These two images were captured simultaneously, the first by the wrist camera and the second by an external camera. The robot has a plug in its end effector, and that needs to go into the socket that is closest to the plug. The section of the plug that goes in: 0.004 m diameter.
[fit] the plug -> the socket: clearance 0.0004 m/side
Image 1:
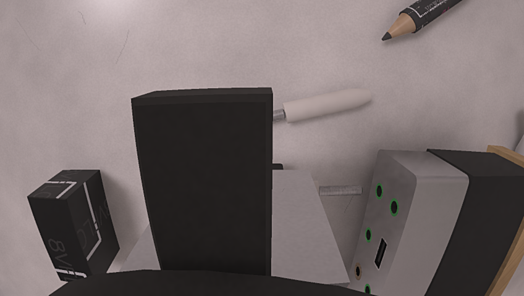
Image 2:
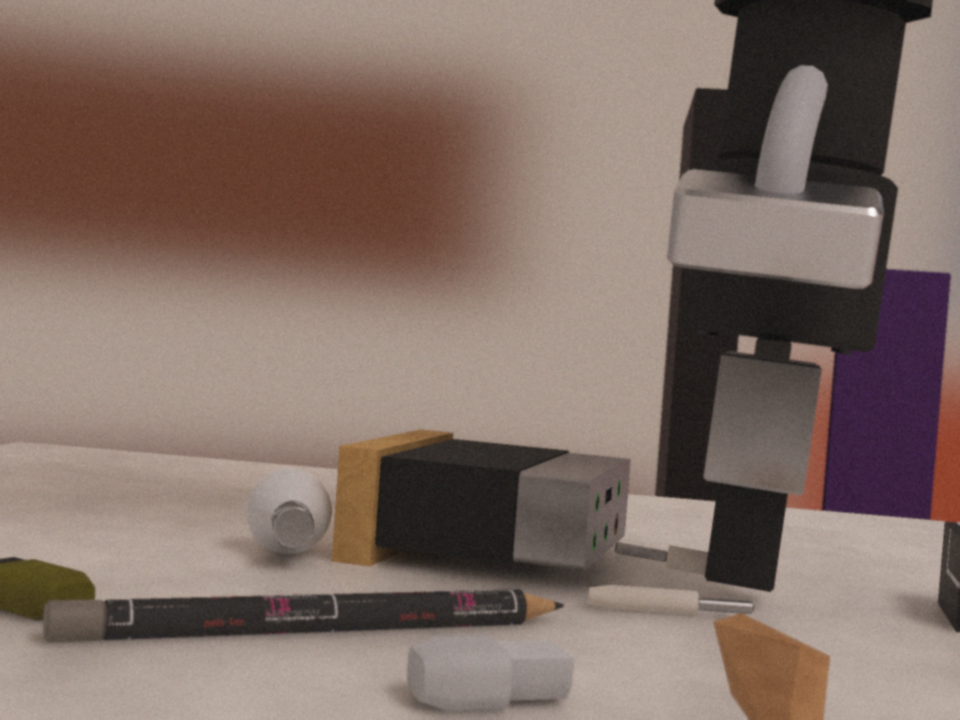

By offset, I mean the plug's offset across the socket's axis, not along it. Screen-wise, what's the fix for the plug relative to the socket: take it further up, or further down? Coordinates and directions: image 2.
Take it further up on the screen.
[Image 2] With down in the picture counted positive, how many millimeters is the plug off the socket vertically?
1 mm
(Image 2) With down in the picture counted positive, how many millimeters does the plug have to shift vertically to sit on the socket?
-1 mm
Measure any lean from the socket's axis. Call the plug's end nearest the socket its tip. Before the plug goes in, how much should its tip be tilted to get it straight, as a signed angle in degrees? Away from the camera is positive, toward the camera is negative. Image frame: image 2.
+4°
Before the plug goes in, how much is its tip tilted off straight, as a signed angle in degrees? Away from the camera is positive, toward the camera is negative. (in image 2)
-4°
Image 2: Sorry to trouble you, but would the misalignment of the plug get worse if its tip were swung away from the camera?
No
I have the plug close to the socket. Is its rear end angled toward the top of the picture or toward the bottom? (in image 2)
Bottom
